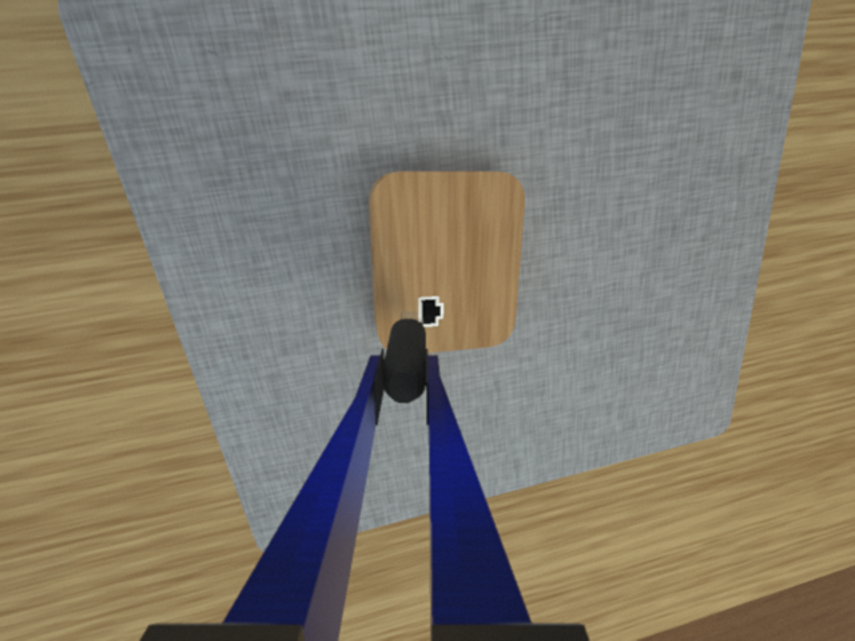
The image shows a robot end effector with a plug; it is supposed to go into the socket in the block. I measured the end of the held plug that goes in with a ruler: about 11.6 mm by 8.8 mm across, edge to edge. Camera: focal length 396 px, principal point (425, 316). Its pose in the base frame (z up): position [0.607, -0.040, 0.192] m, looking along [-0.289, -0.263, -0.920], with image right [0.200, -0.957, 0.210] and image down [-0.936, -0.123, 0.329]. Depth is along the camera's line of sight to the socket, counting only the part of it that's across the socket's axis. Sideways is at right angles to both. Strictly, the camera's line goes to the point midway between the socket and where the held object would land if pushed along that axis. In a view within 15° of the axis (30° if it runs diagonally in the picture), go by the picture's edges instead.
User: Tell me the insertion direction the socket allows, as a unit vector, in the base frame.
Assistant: [0.00, 0.00, -1.00]
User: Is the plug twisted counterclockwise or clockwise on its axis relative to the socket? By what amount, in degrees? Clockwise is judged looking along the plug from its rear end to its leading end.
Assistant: 0 degrees
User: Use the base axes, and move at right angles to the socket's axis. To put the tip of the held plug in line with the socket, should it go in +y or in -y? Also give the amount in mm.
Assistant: -y, 11 mm
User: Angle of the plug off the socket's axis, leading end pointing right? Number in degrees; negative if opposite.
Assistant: 11
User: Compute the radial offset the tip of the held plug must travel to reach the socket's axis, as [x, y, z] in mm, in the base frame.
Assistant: [2.2, -10.7, 0.0]
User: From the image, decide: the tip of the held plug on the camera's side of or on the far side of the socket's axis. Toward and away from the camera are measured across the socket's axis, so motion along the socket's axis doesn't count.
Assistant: camera's side
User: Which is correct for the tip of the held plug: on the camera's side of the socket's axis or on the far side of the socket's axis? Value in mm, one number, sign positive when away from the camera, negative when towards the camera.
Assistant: -5
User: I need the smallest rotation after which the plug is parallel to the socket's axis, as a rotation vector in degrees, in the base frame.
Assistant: [12, 3, 0]
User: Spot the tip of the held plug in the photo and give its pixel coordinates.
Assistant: (409, 323)
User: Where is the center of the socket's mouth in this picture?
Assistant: (428, 311)
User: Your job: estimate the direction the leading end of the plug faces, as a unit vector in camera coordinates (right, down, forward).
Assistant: [0.00, -0.35, 0.94]
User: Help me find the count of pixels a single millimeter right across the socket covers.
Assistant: 2.2
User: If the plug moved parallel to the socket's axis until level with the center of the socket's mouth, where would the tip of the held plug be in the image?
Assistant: (404, 313)
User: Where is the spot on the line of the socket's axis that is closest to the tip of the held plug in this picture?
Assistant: (435, 321)
